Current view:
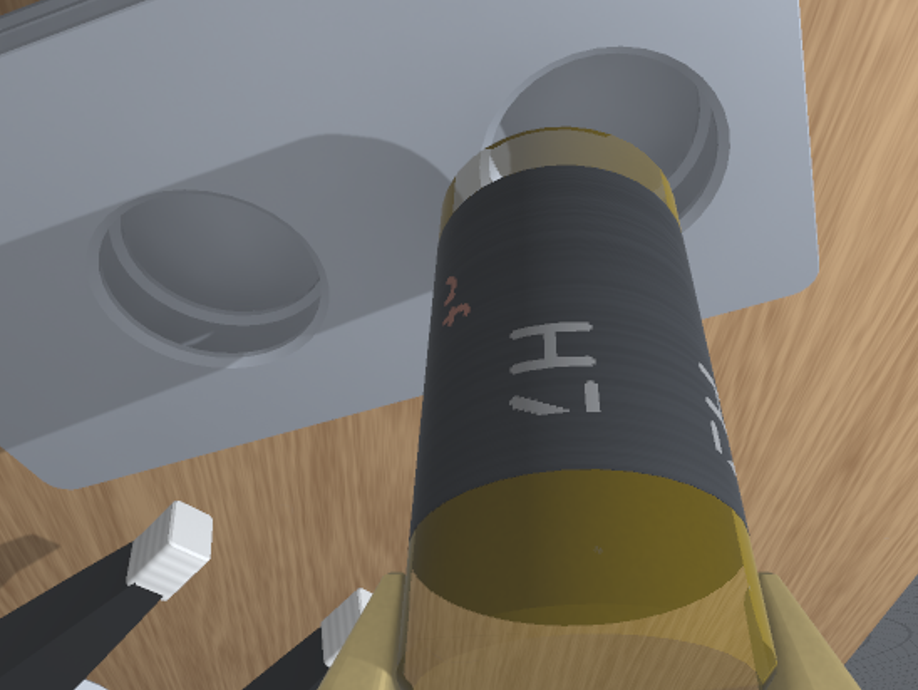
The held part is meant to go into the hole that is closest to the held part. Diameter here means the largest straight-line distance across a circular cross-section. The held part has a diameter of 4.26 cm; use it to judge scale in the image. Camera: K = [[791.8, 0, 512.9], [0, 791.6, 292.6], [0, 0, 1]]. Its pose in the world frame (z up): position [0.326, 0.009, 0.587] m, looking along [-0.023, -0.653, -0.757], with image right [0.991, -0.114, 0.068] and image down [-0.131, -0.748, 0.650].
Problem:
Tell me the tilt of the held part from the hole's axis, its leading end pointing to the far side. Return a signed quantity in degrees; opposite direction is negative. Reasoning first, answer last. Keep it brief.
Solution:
Leading end at (557, 218)
50 mm back along its center line: (570, 450)
If it were straight, that would be at (597, 429)
The difference has a component of 16.3 px to the far side
At about 4.57 px/mm, that's 16.3 / 4.57 = 3.6 mm
Its tail end leans asin(3.6 / 50) = 4° that way, so its leading end points to the near side
Answer: -4

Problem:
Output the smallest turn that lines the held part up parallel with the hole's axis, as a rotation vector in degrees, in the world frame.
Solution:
[-5, 4, 0]

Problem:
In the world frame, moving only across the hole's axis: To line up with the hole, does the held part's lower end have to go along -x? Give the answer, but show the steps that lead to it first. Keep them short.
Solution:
Move right ≈ 11.3 mm, along [0.99, 0.14, 0.00]
Move to the far side ≈ 4.3 mm, along [0.14, -0.99, 0.00]
x: 11.3 × 0.99 + 4.3 × 0.14 = 11.8 mm
Answer: No

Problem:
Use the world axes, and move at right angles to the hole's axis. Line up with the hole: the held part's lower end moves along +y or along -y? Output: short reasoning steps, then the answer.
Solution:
Move right ≈ 11.3 mm, along [0.99, 0.14, 0.00]
Move to the far side ≈ 4.3 mm, along [0.14, -0.99, 0.00]
y: 11.3 × 0.14 + 4.3 × -0.99 = -2.7 mm
Answer: -y

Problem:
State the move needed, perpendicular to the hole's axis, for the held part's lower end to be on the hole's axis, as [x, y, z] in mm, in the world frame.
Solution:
[11.7, -2.6, 0.0]

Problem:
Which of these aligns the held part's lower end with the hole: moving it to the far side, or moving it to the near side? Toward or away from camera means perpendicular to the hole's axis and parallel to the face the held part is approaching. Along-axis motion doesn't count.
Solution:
Far side

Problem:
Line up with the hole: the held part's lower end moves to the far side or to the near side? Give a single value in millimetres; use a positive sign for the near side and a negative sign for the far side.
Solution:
-4.3

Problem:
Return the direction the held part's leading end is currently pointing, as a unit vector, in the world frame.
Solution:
[0.08, 0.08, -0.99]

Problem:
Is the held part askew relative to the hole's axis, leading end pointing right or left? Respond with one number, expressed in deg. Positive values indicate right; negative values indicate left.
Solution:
5

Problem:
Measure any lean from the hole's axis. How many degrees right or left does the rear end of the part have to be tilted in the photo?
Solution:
5° right.

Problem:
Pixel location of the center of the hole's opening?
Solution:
(604, 166)

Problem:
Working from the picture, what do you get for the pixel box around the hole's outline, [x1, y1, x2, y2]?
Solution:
[489, 57, 720, 257]

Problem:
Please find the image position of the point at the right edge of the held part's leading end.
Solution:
(661, 198)

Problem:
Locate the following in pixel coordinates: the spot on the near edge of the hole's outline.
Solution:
(582, 61)

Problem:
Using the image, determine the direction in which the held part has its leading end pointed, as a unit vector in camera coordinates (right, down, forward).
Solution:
[0.00, -0.72, 0.70]

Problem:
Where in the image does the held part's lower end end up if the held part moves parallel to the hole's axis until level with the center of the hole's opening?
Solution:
(546, 163)

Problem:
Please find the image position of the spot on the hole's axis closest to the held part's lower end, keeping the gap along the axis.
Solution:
(620, 221)
